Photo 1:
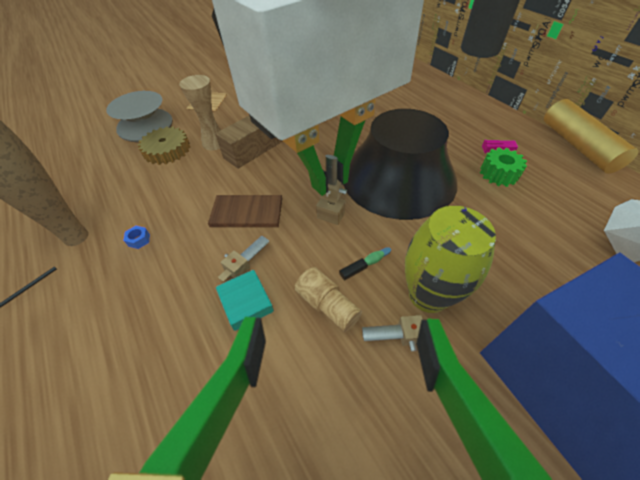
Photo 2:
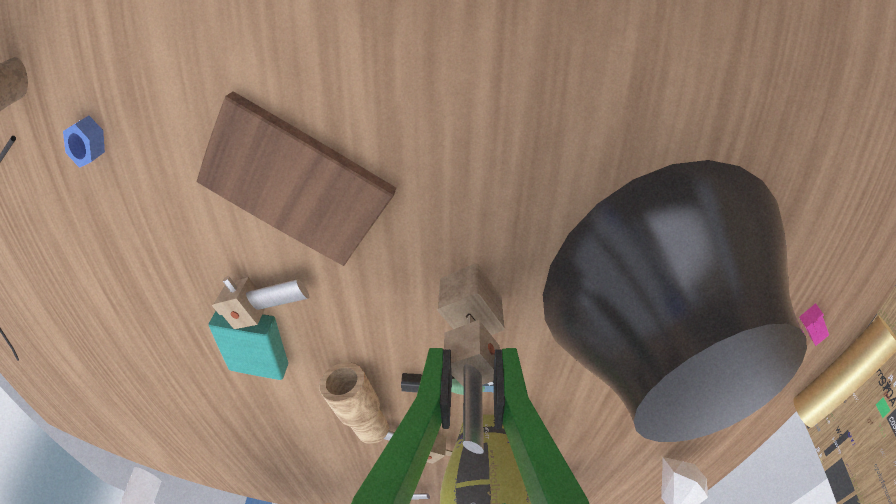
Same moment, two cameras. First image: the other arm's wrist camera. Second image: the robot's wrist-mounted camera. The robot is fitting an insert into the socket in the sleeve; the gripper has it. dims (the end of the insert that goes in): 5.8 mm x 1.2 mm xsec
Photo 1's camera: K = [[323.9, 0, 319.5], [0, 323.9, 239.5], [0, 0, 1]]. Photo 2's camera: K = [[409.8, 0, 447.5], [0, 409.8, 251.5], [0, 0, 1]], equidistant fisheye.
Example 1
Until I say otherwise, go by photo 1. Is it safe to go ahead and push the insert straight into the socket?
Yes. It's lined up and straight, so push it straight in.
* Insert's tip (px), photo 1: [331, 202]
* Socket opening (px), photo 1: [330, 203]
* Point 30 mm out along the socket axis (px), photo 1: [331, 174]
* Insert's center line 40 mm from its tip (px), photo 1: [331, 163]
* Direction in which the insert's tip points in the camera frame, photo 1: [0.02, 0.61, 0.79]
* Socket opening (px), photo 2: [471, 320]
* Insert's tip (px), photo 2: [472, 320]
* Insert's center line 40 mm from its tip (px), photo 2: [473, 427]
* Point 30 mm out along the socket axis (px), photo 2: [472, 396]
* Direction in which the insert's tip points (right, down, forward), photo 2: [0.03, -0.61, 0.79]
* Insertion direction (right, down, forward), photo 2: [0.03, -0.60, 0.80]
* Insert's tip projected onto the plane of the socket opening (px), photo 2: [472, 319]
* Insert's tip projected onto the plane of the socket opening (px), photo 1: [331, 202]
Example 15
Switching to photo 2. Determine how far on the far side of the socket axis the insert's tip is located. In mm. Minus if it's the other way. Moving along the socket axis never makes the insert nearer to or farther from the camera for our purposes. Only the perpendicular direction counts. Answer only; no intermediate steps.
-0.1
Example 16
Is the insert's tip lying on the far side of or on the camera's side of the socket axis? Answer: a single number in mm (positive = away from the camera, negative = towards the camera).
-0.1
